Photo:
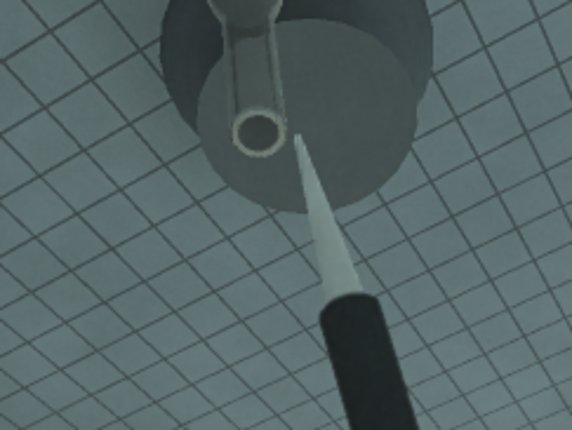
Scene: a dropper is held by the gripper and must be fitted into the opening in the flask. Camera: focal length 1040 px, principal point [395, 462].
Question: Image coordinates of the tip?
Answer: [297, 137]
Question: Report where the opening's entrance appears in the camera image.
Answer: [258, 133]
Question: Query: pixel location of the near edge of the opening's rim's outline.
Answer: [255, 115]
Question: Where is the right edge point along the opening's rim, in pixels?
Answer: [279, 131]
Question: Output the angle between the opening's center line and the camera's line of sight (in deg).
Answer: 34
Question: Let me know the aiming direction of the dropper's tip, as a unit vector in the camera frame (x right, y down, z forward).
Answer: [-0.27, -0.90, 0.35]
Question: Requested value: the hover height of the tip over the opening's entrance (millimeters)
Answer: 1.3
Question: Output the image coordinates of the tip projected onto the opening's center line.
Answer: [258, 137]
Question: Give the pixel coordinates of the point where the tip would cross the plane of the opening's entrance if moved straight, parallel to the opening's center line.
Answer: [296, 132]
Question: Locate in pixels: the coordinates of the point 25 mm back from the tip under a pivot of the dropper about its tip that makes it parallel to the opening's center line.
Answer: [308, 225]
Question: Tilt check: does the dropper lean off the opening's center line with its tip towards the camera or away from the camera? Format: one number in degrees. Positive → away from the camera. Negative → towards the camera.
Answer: -17
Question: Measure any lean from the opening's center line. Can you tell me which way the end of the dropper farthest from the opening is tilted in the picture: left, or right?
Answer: Right
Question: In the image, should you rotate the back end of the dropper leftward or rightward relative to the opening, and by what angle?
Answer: Leftward, 8°
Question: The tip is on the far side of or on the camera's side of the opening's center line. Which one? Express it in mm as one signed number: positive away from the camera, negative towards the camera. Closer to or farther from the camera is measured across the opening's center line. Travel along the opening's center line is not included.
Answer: 0.6
